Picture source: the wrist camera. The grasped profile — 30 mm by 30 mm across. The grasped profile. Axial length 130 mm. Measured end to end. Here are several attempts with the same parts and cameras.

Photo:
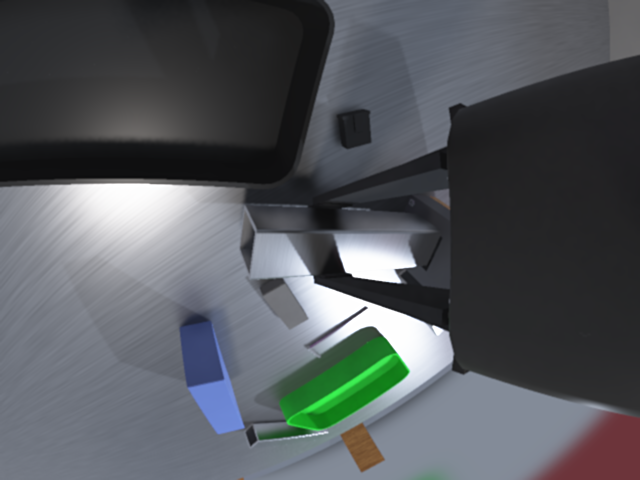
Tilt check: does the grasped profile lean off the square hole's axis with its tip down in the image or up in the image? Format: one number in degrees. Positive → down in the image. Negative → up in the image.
0

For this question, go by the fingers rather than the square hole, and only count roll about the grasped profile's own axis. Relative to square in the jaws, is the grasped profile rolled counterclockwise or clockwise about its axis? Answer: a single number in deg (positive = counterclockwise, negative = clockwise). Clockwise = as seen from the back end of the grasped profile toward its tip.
-31

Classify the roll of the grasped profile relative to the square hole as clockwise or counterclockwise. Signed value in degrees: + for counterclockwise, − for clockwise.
1

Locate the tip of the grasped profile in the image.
(421, 239)

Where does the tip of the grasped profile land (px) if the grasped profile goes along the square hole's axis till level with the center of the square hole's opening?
(425, 239)

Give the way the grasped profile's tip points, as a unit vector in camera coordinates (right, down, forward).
[0.88, -0.01, 0.47]

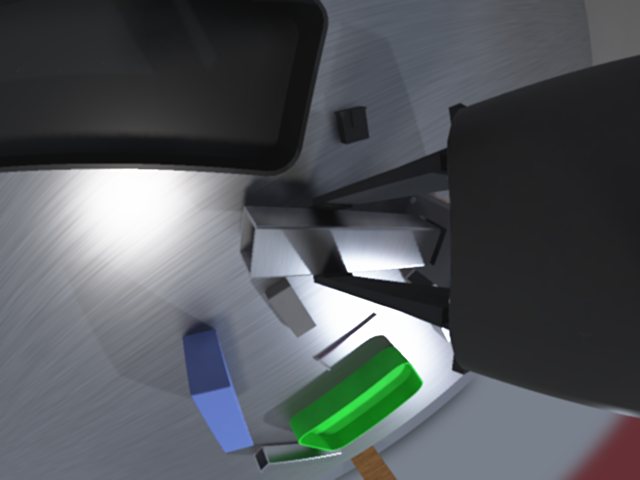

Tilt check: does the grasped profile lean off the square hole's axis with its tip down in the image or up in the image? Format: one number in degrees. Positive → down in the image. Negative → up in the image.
0

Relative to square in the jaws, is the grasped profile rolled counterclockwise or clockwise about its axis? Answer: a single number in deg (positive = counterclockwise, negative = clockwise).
-25

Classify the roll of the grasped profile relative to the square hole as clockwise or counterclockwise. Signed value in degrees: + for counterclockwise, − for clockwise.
0

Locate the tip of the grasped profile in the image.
(421, 239)

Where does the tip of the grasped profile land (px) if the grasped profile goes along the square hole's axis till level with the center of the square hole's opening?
(426, 239)

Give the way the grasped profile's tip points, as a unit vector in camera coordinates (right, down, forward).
[0.88, -0.01, 0.47]

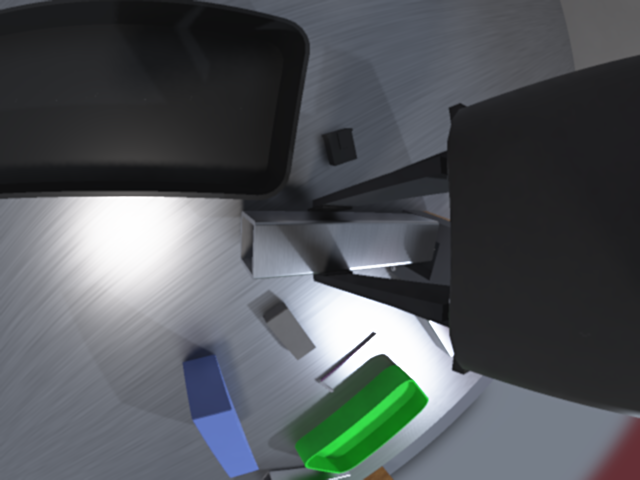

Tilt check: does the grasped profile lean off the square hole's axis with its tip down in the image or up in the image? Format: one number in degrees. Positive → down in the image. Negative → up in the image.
-1

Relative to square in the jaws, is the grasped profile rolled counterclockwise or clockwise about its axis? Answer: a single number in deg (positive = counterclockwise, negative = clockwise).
-16

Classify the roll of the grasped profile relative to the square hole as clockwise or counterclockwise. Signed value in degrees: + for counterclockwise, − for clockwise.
3

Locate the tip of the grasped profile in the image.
(420, 236)

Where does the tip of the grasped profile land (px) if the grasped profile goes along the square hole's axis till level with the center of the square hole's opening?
(424, 236)

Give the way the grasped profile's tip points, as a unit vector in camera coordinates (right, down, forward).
[0.88, -0.03, 0.47]

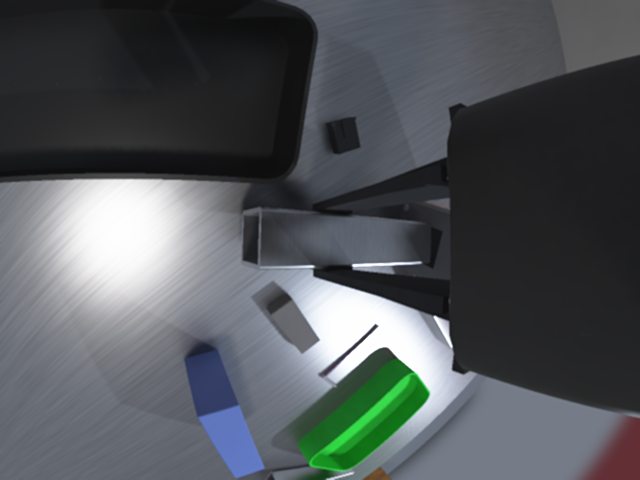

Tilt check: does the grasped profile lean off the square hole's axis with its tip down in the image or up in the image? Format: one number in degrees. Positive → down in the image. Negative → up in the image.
3

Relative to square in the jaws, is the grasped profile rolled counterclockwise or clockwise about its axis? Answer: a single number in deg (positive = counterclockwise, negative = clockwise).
-2

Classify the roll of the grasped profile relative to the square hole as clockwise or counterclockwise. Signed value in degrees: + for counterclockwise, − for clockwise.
17

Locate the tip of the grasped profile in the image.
(415, 242)

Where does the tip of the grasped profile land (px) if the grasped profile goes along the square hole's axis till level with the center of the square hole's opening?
(420, 242)

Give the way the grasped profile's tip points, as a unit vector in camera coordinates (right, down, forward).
[0.84, 0.02, 0.54]
